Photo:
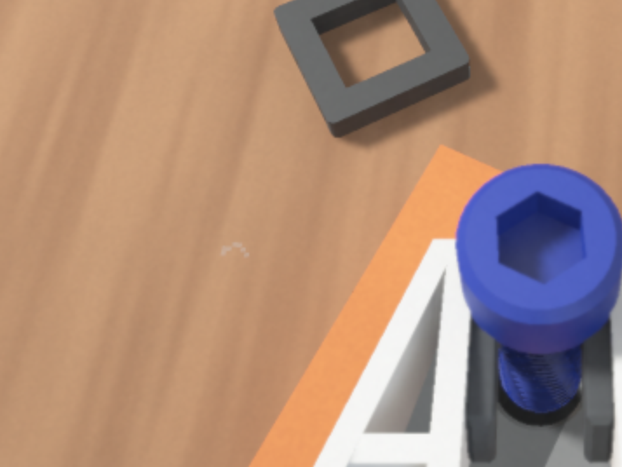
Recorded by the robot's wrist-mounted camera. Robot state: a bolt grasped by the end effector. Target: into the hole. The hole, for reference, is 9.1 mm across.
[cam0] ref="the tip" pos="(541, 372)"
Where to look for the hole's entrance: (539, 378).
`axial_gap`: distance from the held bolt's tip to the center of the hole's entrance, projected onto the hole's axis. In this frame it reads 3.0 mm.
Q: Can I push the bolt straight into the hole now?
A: Yes. It's lined up and straight, so guide it straight in.
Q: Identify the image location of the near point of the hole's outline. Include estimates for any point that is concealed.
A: (539, 425)
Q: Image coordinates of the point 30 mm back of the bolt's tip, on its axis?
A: (540, 254)
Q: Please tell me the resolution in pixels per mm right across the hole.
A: 10.2
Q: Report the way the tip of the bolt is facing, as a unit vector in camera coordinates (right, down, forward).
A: [0.00, 0.53, 0.85]
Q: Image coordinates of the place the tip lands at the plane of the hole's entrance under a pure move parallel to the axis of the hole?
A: (541, 381)
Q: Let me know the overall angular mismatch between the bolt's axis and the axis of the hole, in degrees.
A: 0°
